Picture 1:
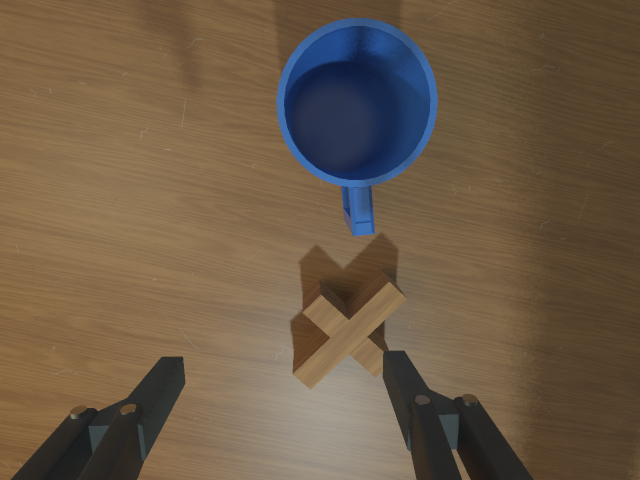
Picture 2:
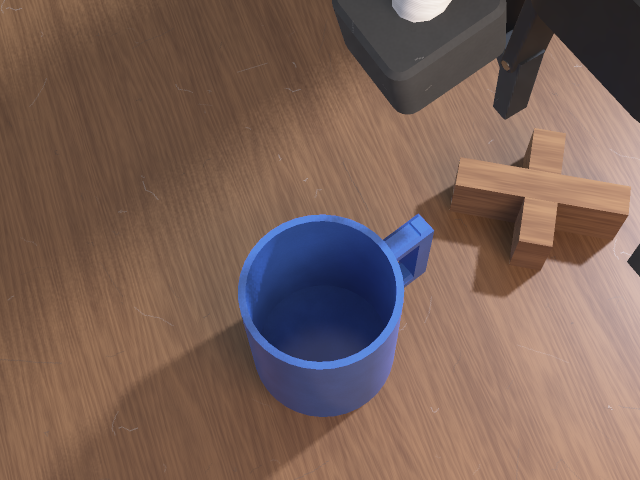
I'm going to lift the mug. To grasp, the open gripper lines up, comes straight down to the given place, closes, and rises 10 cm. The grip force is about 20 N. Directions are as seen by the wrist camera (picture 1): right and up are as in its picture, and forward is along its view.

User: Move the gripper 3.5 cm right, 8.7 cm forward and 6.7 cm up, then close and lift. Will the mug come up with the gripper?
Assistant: Yes

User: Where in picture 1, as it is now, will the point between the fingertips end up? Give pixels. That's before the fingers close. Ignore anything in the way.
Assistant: [352, 217]

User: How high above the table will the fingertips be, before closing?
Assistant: 3.9 cm

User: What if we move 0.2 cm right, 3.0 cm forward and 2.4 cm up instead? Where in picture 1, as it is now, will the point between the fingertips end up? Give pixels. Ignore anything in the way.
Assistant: [294, 298]

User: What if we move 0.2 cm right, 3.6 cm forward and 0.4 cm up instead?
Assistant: [294, 335]
